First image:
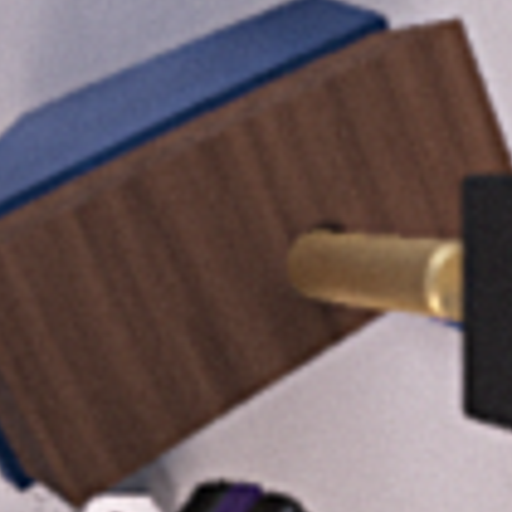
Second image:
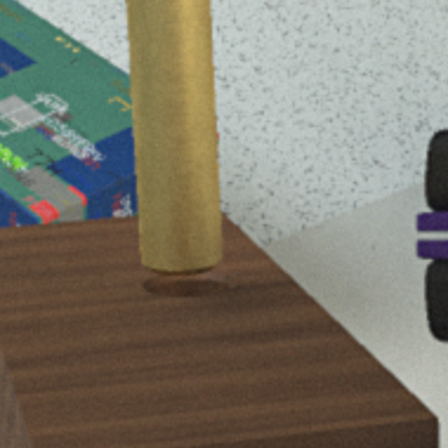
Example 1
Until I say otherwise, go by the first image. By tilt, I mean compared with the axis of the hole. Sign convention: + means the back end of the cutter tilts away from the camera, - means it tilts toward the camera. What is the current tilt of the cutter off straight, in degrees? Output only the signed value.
-1.6

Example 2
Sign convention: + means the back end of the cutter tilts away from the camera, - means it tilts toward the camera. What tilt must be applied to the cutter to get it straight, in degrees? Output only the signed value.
+1.6

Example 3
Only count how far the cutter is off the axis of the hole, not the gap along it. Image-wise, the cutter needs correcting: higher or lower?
Higher

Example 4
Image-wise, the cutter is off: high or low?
Low

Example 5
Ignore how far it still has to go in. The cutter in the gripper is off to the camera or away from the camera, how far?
To the camera, 4.1 mm.
